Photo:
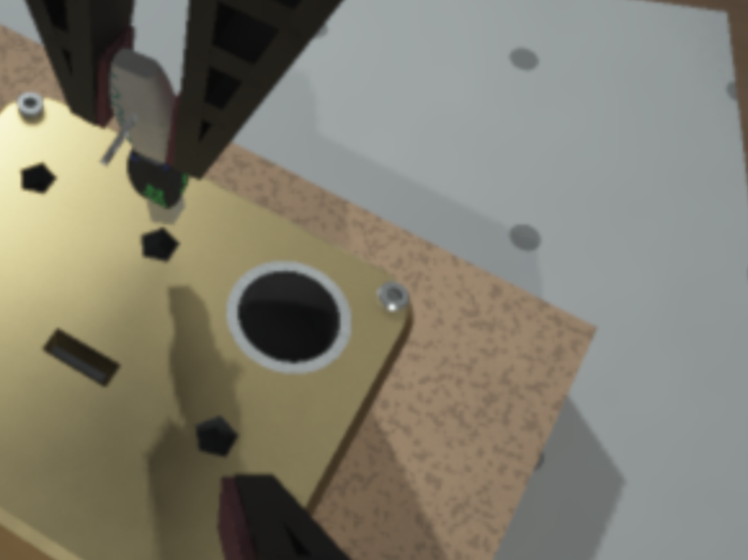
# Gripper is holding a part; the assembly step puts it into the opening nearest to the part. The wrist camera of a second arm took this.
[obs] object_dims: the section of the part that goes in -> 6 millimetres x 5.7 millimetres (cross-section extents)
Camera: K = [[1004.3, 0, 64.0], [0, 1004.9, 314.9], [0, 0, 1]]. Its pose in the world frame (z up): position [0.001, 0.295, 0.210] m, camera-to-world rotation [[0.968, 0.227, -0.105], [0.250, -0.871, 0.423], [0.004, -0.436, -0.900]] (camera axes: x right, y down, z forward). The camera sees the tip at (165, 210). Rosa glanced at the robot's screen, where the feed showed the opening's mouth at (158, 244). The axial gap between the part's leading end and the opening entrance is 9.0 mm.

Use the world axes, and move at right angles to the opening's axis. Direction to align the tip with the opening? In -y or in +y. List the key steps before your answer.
Move right ≈ -0.1 mm, along [1.00, 0.06, 0.00]
Move away from the camera ≈ -1.2 mm, along [-0.06, 1.00, 0.00]
y: -0.1 × 0.06 + -1.2 × 1.0 = -1.2 mm
=> -y
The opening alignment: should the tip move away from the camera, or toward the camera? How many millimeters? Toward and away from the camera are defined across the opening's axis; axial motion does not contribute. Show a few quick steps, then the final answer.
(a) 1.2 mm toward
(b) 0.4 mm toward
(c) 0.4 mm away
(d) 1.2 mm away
Tip at (165, 210), opening at (158, 244)
Gap along the axis ≈ 9.0 mm
Pushed straight in, it lands at (160, 238)
Its miss has a component of 6.3 px away from the camera
Scale that way ≈ 5.1 px/mm
Offset = 6.3 / 5.1 = 1.2 mm
=> a
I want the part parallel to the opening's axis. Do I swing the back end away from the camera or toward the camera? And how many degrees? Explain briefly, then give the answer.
Tip at (165, 210)
30 mm back along its center line: (144, 105)
If it were straight, that would be at (187, 92)
The difference has a component of 16.0 px toward the camera
At about 5.96 px/mm, that's 16.0 / 5.96 = 2.7 mm
Its back end leans asin(2.7 / 30) = 5° that way, so its tip points away from the camera
=> away, 5°
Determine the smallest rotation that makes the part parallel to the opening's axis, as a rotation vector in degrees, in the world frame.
[-6, 10, 0]
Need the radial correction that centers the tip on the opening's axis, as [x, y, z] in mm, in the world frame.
[-0.1, -1.2, 0.0]
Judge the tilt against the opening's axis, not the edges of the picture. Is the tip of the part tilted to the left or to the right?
The tip is tilted to the right.
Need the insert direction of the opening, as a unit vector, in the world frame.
[0.00, 0.00, -1.00]
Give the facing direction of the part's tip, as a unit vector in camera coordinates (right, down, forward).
[0.19, 0.38, 0.91]
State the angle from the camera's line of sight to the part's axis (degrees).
29°
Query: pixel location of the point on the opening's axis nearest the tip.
(163, 216)
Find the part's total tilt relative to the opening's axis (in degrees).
11°
